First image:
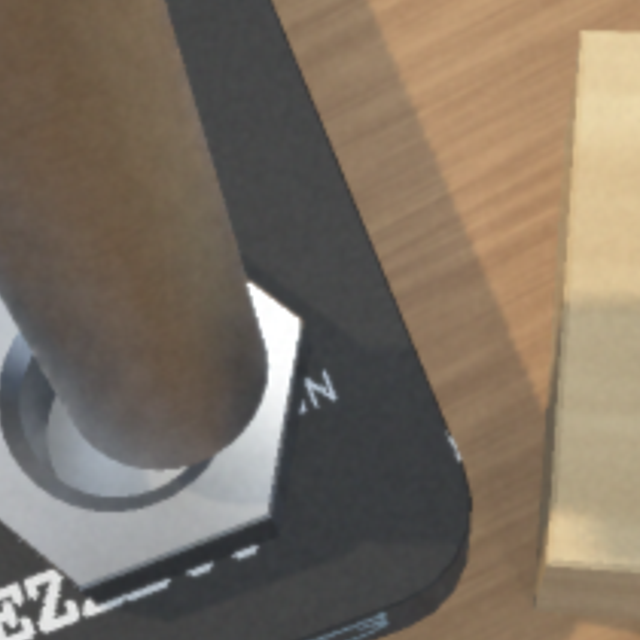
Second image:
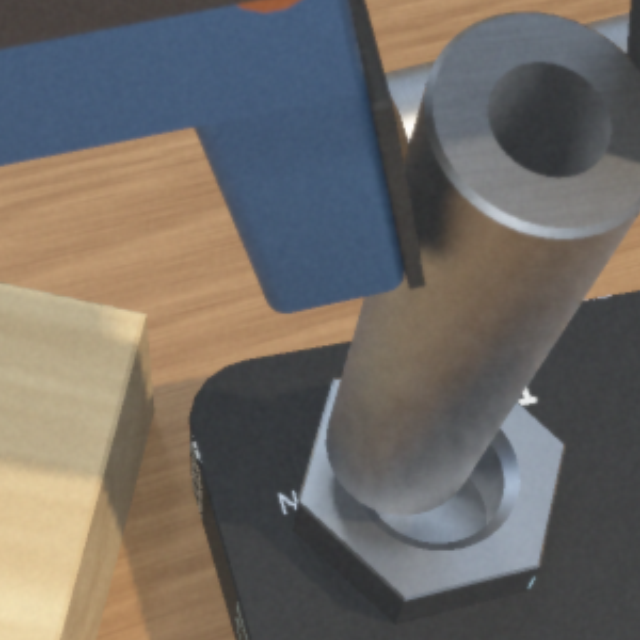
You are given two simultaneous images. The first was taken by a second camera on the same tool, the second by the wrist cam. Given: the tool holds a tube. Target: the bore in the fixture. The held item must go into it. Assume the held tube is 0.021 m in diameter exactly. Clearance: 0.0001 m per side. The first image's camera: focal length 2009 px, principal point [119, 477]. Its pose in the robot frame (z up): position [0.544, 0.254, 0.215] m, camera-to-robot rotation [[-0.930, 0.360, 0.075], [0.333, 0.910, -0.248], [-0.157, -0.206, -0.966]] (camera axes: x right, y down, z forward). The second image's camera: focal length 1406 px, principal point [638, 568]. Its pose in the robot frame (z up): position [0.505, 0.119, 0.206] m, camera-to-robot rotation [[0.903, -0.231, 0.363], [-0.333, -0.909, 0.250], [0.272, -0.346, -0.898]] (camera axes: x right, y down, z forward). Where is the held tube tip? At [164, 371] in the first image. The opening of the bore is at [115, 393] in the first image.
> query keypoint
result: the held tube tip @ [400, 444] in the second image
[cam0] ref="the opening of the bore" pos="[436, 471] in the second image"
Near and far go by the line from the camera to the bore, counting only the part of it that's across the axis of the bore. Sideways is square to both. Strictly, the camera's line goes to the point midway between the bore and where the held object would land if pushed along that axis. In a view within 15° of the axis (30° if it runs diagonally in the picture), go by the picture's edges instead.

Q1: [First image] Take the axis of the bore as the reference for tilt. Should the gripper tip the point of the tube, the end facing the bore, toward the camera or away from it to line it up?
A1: Away from it
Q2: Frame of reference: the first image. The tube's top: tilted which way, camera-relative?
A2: Away from the camera.
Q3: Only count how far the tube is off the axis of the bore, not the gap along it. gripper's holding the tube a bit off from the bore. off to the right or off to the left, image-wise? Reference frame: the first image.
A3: to the right
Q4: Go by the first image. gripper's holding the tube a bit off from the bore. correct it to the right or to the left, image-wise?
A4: to the left
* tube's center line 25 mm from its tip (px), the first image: [118, 264]
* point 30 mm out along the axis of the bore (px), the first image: [62, 311]
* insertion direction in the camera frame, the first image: [0.16, 0.21, 0.97]
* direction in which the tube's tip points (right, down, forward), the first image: [0.18, 0.33, 0.93]
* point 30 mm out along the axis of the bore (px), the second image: [469, 377]
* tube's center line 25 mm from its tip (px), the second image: [428, 383]
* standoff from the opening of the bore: 8.0 mm
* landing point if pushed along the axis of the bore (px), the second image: [394, 467]
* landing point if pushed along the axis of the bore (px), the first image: [174, 391]
